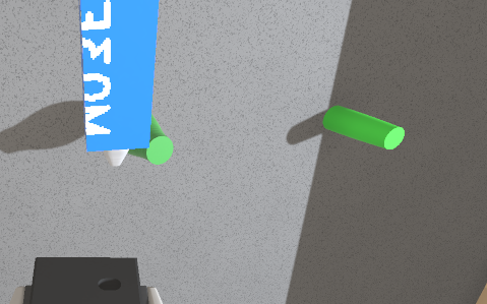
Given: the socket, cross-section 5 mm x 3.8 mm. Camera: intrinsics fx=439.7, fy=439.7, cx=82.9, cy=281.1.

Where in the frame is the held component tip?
[115, 164]
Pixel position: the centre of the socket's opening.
[109, 284]
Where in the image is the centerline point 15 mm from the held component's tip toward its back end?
[115, 72]
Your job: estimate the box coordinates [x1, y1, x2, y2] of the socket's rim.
[98, 278, 121, 290]
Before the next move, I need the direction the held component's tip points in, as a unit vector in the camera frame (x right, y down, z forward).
[0.04, 0.71, 0.70]
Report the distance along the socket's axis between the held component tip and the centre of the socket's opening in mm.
28.4 mm
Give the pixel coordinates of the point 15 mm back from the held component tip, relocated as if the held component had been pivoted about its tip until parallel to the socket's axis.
[119, 71]
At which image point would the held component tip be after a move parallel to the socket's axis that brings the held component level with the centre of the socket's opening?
[108, 284]
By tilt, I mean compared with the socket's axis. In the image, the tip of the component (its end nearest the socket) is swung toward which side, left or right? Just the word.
right
